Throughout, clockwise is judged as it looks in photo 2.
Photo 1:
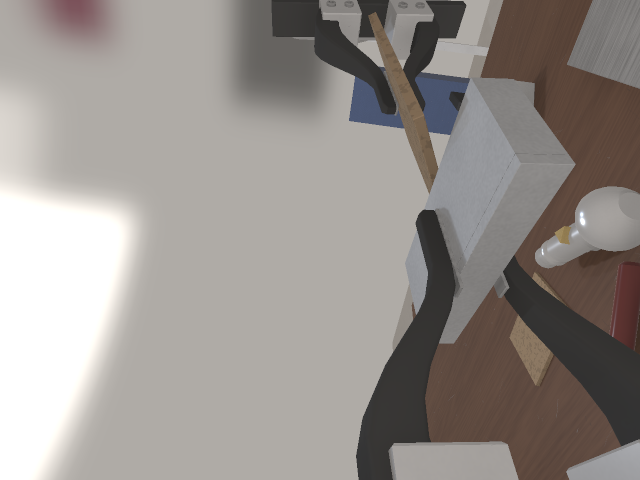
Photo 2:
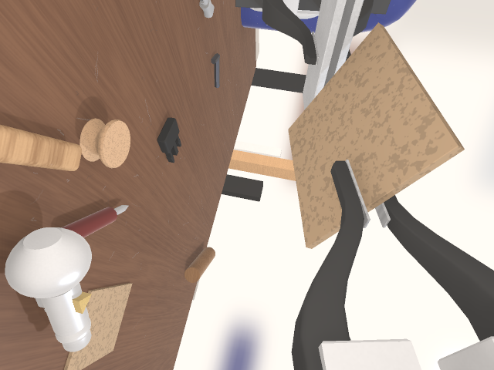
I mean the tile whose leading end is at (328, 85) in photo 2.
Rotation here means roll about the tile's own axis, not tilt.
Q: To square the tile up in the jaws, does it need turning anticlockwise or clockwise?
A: Anticlockwise
